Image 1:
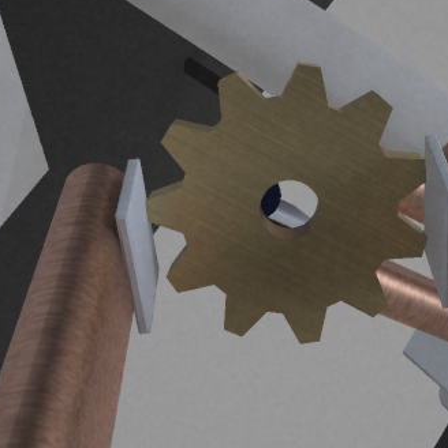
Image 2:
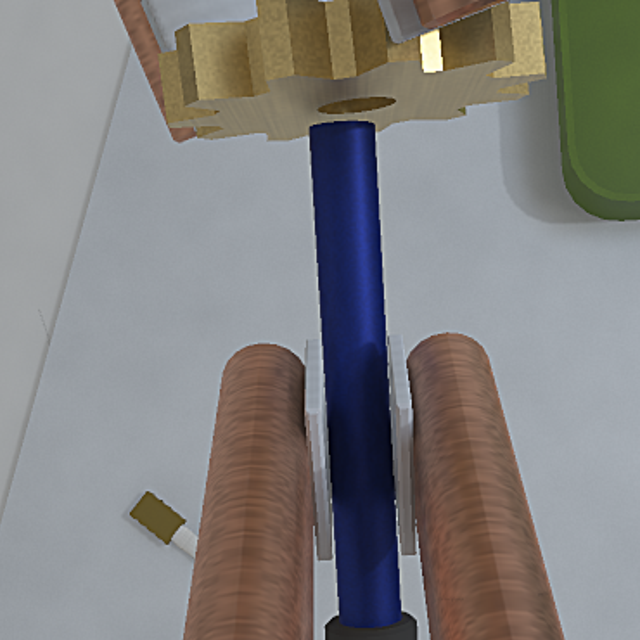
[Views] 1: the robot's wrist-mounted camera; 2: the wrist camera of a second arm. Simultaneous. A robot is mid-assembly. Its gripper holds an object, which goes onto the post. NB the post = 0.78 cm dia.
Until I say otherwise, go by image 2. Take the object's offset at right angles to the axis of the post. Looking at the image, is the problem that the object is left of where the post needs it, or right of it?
It's right of it.
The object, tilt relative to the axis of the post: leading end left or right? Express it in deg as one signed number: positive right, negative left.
3.5
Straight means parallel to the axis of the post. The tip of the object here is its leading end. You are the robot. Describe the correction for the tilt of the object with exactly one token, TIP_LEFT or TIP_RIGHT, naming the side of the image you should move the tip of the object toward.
TIP_LEFT
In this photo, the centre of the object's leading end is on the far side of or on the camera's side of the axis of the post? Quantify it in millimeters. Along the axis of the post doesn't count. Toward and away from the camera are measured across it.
camera's side, 5 mm
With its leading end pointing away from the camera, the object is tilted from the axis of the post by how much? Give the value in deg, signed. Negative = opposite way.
-0.5
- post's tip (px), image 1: x=256, y=195
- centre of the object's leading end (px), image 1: x=288, y=200
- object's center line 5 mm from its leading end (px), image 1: x=289, y=206
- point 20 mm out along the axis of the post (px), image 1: x=259, y=215
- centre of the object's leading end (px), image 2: x=356, y=105
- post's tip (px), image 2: x=341, y=126
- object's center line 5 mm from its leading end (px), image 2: x=351, y=60
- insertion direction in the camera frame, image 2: [0.06, 0.99, 0.14]
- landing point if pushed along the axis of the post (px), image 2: x=357, y=118
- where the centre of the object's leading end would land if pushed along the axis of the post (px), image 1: x=288, y=198
